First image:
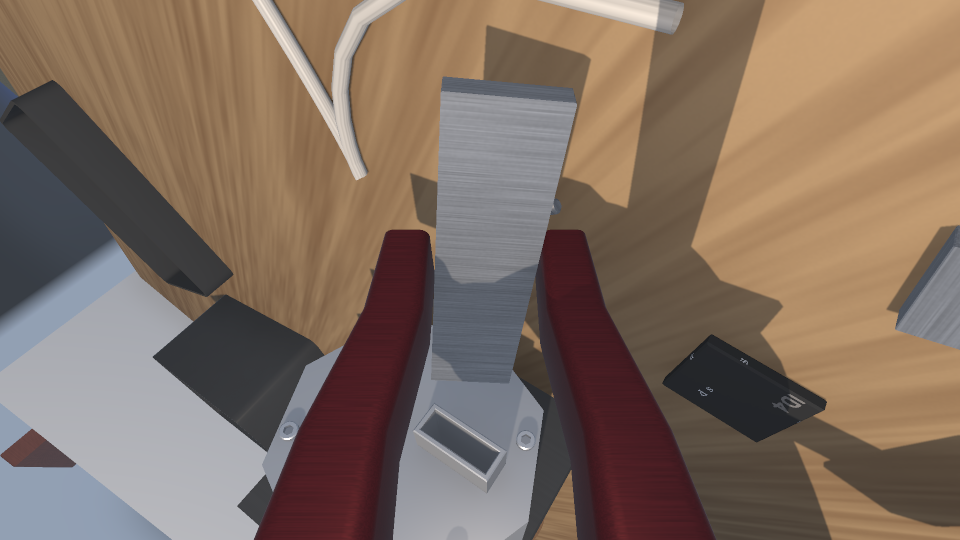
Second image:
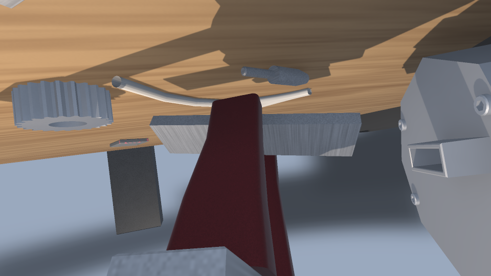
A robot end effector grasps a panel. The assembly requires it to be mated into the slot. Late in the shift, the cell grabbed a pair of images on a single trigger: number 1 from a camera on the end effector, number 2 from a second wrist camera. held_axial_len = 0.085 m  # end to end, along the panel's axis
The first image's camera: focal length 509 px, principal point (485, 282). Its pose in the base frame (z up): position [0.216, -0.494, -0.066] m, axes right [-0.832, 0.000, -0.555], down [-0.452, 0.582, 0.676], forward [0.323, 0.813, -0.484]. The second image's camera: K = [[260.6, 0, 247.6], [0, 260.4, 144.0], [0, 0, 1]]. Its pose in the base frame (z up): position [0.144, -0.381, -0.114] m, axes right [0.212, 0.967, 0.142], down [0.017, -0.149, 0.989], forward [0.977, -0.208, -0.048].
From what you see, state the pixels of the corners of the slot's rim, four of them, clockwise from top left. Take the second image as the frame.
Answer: (409, 148), (438, 148), (442, 172), (412, 167)
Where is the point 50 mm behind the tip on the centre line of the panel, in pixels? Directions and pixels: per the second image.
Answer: (235, 135)
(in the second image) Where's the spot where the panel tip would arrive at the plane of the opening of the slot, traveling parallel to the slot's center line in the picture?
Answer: (414, 127)
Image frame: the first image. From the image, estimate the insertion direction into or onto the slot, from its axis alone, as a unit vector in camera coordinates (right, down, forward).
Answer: [0.00, 0.58, 0.81]
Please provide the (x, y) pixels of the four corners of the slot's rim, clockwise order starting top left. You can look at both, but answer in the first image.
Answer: (435, 409), (499, 451), (485, 473), (420, 428)
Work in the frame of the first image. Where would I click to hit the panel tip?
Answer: (470, 373)
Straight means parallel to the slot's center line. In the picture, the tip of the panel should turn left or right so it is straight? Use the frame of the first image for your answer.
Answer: right
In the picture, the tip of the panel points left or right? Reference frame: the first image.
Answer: left
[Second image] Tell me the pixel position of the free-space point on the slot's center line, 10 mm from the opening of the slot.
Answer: (394, 162)
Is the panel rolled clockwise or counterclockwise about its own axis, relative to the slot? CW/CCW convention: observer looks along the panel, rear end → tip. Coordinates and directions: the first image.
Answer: Counterclockwise
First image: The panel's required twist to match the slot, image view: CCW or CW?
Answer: CW
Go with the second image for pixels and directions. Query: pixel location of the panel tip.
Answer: (355, 136)
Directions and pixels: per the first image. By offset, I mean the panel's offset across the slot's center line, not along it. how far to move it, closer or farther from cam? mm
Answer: closer, 11.6 mm
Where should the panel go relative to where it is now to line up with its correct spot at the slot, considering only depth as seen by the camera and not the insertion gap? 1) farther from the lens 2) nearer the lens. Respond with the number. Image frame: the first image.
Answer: 2
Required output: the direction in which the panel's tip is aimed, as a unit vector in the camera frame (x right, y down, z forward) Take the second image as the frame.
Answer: [0.98, 0.01, -0.20]
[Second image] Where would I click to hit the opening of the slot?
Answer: (423, 158)
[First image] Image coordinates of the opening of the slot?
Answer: (459, 440)
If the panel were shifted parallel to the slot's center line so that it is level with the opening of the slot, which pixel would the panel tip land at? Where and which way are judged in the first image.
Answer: (471, 402)
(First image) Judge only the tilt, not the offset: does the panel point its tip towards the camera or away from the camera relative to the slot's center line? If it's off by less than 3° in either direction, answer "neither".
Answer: Towards
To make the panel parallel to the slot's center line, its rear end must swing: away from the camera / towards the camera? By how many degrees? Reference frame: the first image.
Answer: Towards, 7°
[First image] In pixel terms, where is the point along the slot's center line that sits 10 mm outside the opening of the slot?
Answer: (457, 428)
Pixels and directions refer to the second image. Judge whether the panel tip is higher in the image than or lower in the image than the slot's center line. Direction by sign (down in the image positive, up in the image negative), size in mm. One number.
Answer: -12.2
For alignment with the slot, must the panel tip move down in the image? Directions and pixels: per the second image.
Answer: Yes
